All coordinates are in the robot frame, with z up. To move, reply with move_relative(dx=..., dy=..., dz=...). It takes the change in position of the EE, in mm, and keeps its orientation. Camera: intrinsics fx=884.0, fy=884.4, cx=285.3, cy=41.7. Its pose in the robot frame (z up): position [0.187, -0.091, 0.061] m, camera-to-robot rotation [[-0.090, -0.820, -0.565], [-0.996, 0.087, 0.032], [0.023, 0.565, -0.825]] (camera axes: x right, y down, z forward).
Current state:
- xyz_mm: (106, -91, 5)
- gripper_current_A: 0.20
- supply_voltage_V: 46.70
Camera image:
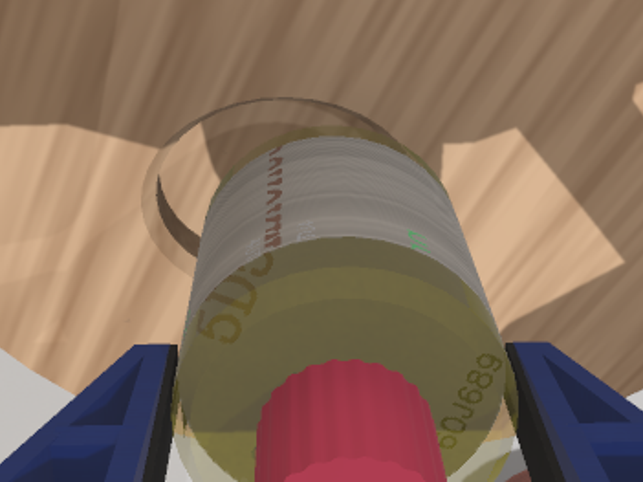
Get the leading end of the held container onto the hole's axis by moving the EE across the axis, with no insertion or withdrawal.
move_relative(dx=-4, dy=7, dz=0)
